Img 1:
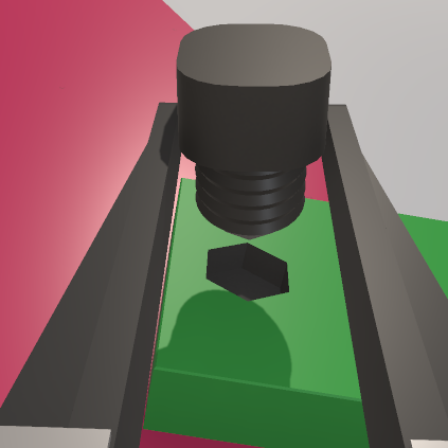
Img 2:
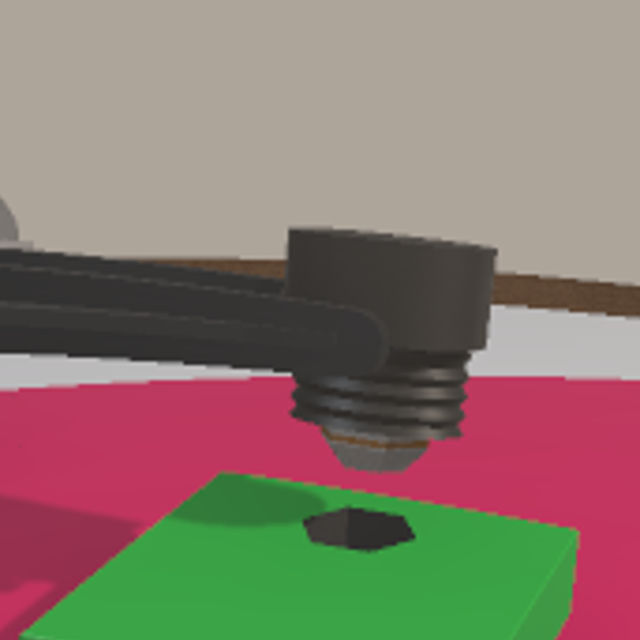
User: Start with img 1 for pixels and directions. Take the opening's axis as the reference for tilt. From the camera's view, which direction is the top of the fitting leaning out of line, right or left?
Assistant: Left
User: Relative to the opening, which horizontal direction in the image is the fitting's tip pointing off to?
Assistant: Right
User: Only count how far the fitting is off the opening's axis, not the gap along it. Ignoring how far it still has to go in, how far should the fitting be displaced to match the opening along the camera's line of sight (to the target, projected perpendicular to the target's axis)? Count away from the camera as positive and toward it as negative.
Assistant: -1.2 mm
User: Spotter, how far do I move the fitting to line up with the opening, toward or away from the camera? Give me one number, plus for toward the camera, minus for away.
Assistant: +1.2 mm
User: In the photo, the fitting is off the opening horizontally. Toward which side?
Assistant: The left side
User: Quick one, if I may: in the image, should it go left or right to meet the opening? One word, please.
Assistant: right
